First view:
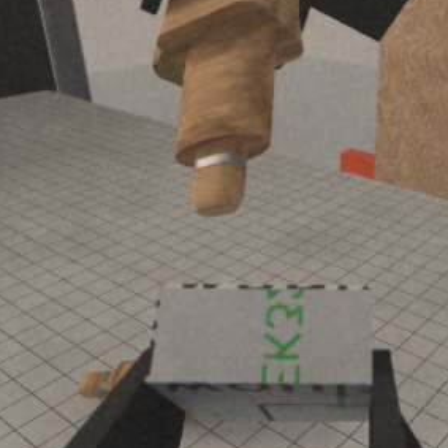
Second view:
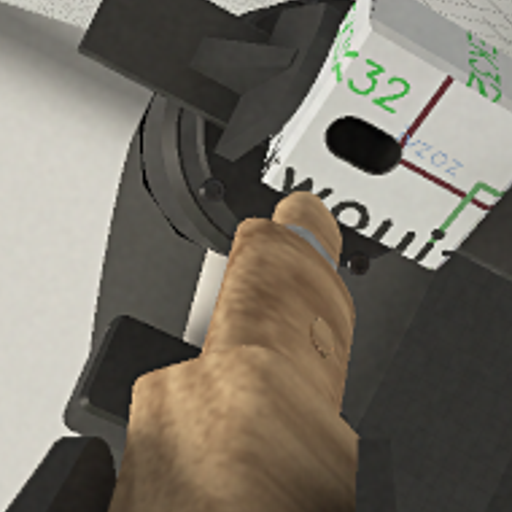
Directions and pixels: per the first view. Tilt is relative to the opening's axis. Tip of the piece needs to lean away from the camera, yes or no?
No
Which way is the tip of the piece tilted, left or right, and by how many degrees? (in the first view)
Right, 2 degrees
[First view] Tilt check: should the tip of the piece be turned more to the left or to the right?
left
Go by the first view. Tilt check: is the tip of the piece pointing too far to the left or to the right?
right
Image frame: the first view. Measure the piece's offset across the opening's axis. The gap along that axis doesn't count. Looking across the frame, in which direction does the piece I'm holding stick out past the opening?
To the left.
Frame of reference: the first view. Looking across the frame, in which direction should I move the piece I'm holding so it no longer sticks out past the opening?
To the right.
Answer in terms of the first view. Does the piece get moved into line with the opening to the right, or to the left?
right
